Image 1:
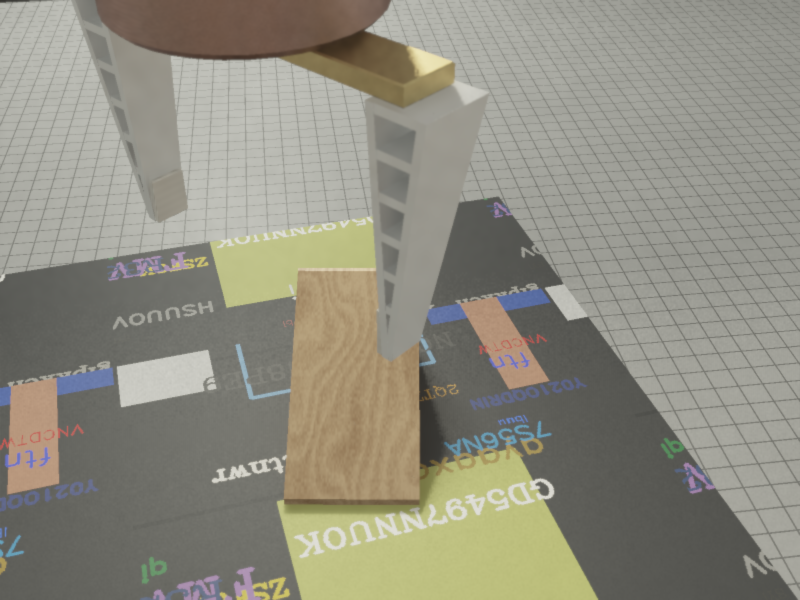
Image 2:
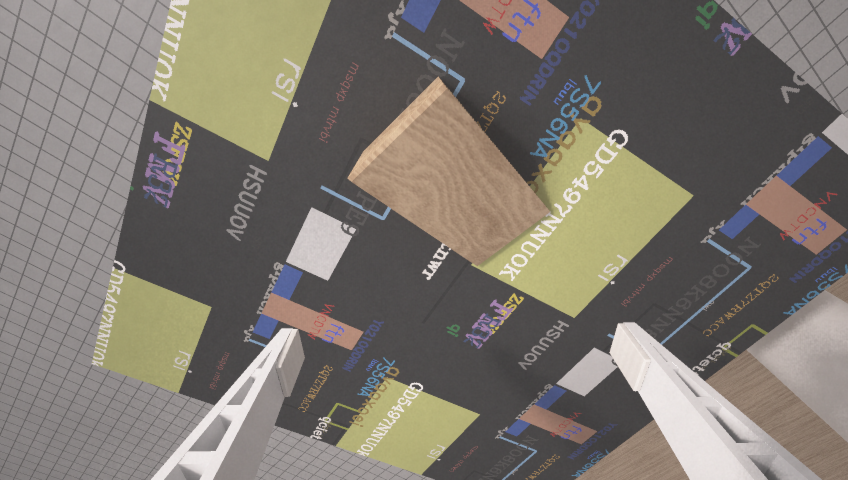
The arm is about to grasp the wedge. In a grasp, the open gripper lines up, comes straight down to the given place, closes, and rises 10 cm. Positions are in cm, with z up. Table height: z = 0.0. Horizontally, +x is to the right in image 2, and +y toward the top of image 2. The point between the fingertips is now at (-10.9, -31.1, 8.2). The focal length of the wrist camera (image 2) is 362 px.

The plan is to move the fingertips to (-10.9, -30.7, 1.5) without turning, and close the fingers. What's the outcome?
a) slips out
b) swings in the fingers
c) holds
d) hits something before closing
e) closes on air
a

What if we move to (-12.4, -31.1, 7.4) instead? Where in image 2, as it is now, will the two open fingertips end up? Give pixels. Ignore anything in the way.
(269, 326) and (562, 321)
